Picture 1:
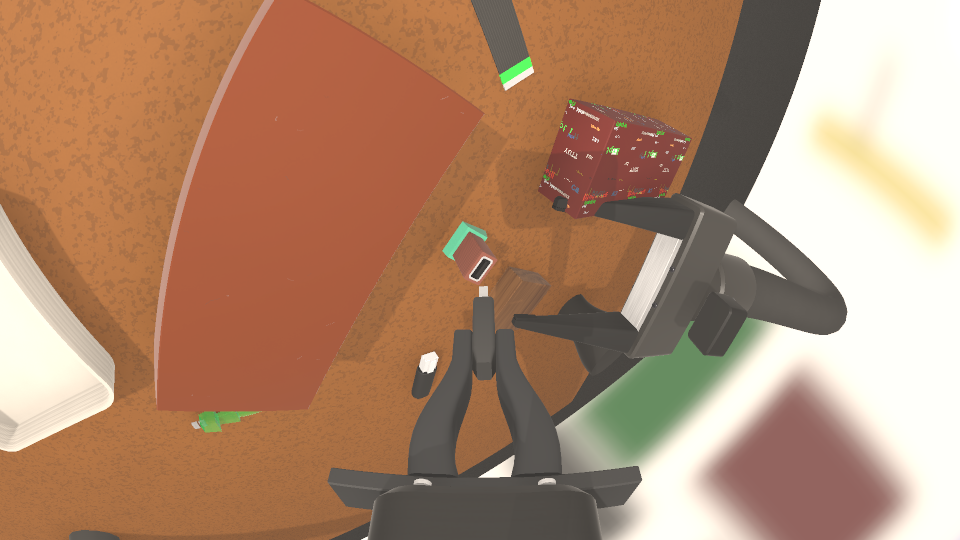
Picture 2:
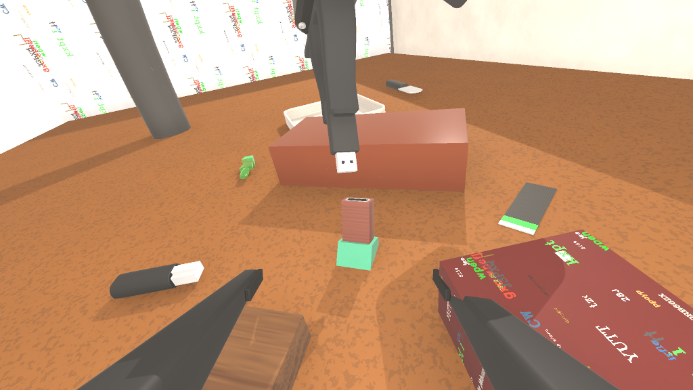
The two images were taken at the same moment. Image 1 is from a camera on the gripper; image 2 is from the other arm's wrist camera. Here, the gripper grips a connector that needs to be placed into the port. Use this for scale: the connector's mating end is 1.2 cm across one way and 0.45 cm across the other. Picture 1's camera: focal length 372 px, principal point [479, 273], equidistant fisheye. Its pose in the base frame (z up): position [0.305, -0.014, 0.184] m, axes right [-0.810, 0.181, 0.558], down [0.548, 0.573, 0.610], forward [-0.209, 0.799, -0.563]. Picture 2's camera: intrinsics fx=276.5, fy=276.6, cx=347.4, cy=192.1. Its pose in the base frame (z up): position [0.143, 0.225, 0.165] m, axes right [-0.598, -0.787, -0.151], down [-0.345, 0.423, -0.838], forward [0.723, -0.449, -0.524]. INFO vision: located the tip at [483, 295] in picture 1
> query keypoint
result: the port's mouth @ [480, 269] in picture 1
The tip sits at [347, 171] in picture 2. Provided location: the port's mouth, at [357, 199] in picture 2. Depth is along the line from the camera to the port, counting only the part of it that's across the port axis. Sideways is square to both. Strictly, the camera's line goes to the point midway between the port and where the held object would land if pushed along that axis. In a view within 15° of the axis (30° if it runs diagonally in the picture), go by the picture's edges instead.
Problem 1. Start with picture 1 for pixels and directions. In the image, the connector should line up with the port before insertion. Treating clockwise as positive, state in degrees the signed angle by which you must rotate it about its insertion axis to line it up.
+38.4°

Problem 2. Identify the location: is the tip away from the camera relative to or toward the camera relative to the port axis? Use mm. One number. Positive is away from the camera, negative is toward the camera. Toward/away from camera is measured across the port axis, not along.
2.9

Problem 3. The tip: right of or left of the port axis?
left

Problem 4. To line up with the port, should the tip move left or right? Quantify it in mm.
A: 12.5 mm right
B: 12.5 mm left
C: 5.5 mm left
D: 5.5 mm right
D

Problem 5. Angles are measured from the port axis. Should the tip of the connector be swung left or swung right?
It should be swung left.

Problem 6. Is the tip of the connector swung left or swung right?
It's swung right.

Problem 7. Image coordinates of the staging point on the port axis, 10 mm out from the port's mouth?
[486, 278]

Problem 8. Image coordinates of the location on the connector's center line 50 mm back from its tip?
[484, 369]

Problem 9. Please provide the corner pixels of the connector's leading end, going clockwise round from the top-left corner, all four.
[478, 286], [487, 285], [488, 305], [479, 305]

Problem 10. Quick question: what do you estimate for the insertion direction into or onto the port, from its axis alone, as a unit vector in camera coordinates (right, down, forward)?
[-0.30, -0.51, 0.81]

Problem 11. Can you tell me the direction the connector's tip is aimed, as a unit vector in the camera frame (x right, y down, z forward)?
[0.00, -0.54, 0.84]

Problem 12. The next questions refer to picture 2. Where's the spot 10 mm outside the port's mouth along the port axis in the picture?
[357, 183]

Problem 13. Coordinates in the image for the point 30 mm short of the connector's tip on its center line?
[341, 124]

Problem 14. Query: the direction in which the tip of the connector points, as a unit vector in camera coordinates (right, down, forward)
[0.12, 0.99, -0.09]

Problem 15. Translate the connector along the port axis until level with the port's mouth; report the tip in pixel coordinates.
[348, 199]

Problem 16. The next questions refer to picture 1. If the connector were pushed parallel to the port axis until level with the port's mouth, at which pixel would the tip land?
[474, 278]

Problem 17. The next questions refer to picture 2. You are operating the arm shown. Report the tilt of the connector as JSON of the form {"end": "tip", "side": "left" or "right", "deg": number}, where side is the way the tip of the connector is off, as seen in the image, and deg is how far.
{"end": "tip", "side": "right", "deg": 5.6}

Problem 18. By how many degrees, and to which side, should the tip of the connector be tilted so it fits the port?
5.6° to the left

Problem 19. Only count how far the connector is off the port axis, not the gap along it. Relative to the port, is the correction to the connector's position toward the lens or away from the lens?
Toward the lens

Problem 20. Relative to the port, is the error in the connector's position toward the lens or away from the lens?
Away from the lens
